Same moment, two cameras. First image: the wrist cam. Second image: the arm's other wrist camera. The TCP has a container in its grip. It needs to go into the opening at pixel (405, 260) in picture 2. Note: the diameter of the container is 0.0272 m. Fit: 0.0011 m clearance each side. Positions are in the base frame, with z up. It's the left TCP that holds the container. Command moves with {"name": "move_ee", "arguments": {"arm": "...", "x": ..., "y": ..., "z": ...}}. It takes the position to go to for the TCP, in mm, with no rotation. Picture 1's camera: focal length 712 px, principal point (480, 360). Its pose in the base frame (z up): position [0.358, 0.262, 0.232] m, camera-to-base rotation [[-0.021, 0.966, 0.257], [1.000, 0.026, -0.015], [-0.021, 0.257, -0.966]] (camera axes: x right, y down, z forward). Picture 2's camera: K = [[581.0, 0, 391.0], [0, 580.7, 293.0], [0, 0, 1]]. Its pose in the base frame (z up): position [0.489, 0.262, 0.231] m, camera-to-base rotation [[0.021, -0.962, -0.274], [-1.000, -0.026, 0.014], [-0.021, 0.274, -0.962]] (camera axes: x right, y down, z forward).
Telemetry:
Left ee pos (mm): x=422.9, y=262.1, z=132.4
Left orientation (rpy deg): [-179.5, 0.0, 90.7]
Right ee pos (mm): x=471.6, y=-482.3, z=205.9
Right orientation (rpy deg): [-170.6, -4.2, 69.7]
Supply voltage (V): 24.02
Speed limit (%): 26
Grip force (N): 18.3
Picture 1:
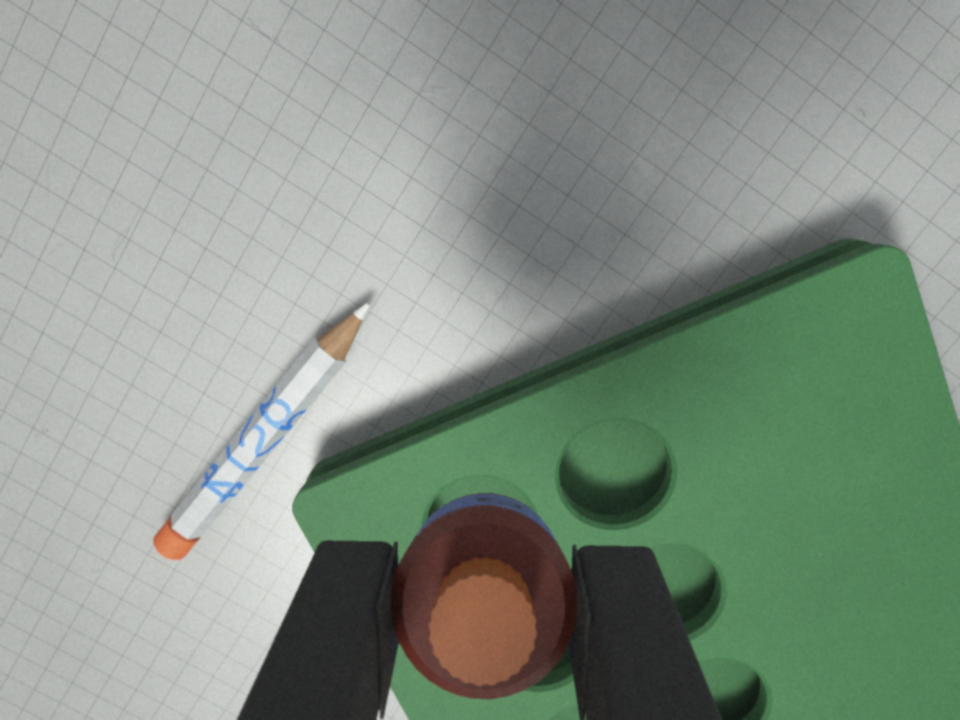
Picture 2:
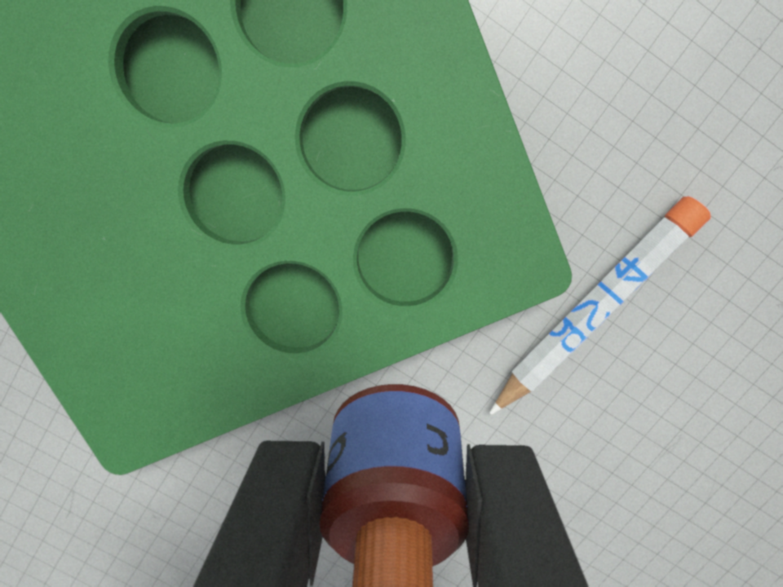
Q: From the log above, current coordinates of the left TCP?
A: x=422.9, y=262.1, z=132.4
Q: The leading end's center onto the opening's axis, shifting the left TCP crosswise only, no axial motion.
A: {"name": "move_ee", "arguments": {"arm": "left", "x": 446.0, "y": 260.7, "z": 132.4}}
